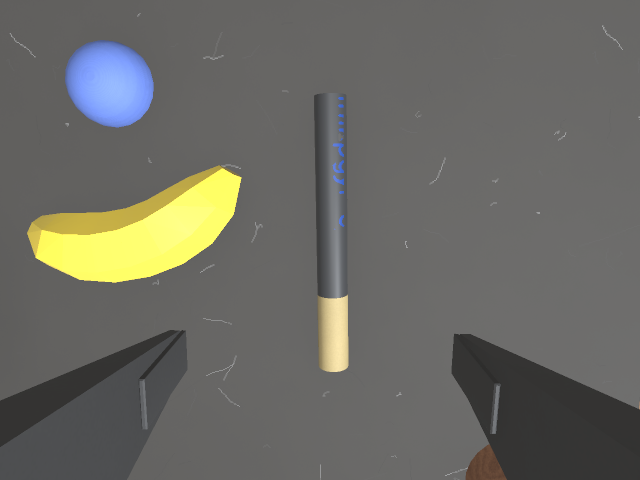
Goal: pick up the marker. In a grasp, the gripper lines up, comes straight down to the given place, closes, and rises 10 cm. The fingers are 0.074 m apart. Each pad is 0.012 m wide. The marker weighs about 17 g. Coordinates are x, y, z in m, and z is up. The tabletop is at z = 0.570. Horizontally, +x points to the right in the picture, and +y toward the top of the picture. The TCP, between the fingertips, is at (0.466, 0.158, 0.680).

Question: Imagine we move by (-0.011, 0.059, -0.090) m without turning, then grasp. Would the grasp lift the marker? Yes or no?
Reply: No

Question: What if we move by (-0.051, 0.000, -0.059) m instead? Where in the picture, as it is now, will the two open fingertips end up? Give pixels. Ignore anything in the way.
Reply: (110, 289) and (286, 291)

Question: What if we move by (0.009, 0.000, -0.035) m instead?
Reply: (243, 308) and (446, 311)

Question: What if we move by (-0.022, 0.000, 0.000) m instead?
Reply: (109, 349) and (374, 353)
